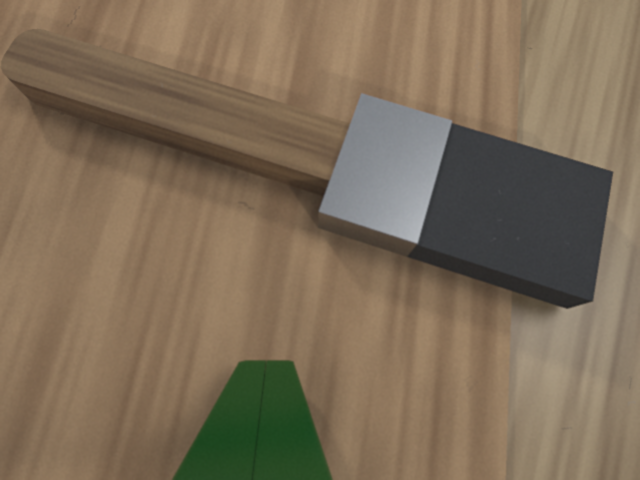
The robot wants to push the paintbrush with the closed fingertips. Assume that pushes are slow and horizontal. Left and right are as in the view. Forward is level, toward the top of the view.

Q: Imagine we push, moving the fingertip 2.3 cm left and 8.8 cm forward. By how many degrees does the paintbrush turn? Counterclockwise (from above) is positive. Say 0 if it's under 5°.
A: -18
